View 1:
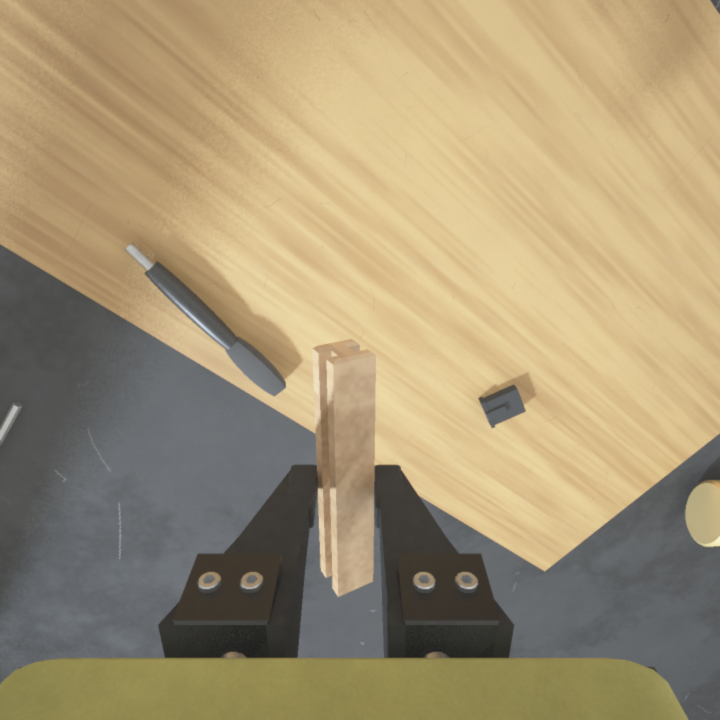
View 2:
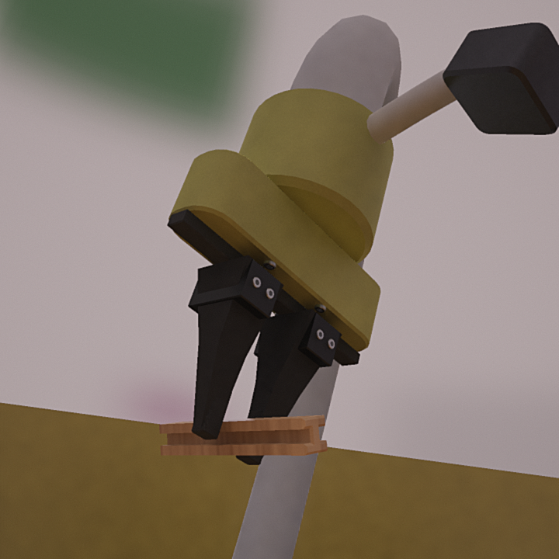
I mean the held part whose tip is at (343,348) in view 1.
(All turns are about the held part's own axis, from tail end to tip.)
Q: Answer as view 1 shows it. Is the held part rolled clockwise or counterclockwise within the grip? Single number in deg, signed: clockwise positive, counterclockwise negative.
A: -29
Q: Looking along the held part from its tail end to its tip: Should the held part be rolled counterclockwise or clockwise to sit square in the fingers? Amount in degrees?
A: 29° counterclockwise
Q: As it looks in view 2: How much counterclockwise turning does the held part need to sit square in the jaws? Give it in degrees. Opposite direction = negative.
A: -29
